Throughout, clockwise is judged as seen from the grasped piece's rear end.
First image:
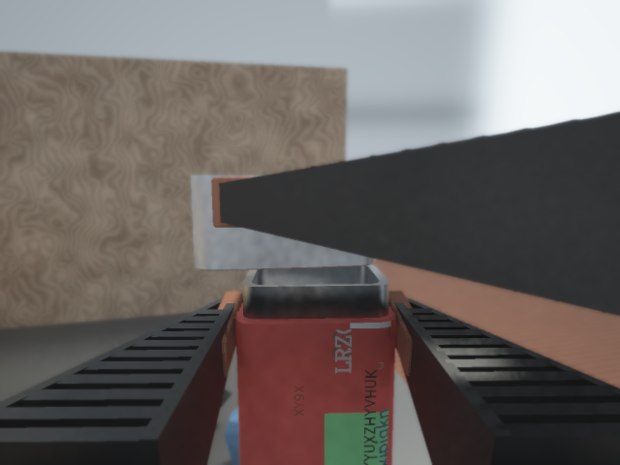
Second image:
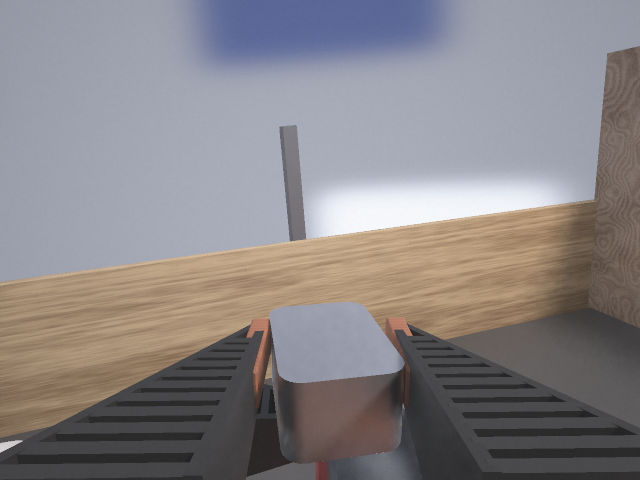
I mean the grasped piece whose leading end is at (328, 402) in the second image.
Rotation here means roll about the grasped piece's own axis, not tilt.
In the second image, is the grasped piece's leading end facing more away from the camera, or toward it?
away
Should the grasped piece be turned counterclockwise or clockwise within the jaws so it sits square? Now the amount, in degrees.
clockwise, 9.9 degrees
